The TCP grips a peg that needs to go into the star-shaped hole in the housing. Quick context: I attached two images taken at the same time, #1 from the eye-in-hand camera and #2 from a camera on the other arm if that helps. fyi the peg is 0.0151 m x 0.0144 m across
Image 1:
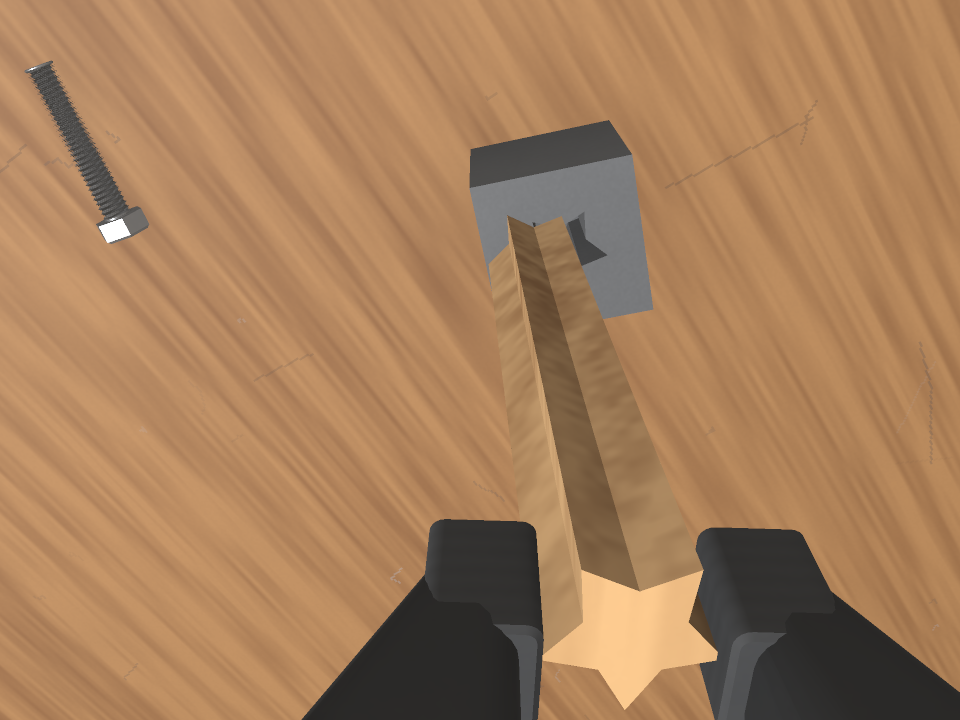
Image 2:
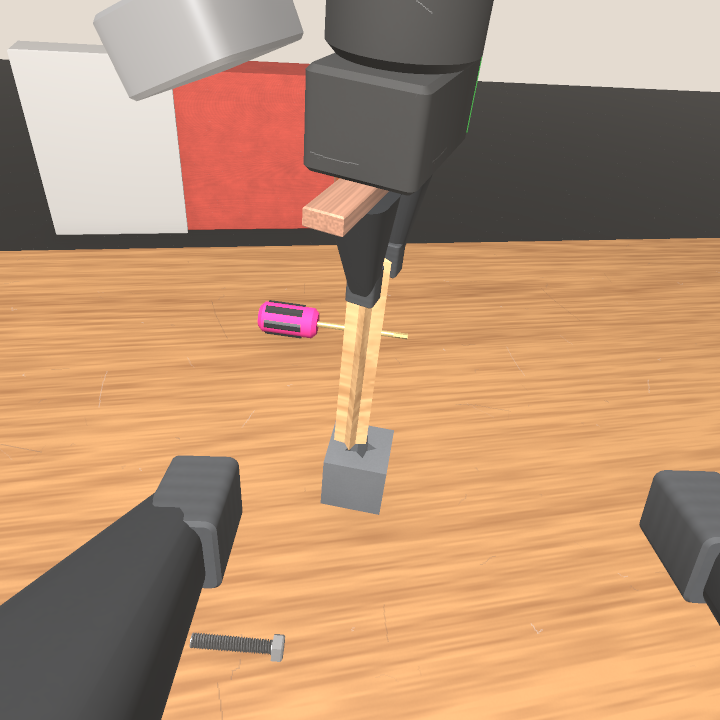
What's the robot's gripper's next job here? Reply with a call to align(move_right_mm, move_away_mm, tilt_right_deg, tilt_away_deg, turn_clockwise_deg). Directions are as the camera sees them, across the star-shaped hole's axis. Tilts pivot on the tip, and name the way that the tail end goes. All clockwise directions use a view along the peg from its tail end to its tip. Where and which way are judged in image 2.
align(5.0, 5.3, 0, -2, -13)
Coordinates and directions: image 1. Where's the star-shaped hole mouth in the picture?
(564, 250)
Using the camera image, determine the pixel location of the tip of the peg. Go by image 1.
(532, 251)
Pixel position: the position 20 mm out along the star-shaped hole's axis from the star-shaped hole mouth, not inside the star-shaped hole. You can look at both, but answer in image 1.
(574, 289)
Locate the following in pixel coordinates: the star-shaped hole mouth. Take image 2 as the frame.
(360, 445)
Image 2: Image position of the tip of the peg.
(350, 438)
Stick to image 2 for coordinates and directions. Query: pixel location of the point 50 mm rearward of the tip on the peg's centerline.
(360, 353)
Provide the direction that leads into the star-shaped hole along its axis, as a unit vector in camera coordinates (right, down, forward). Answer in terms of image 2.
[-0.09, 0.77, 0.63]
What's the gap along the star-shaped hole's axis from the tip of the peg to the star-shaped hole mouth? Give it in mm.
10 mm
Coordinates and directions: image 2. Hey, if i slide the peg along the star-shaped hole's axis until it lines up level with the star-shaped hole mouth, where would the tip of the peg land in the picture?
(348, 452)
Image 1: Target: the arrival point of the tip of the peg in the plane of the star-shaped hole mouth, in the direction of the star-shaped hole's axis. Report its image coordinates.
(529, 233)
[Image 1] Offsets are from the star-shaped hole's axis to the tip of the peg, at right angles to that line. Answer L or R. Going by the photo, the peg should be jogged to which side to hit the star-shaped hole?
R
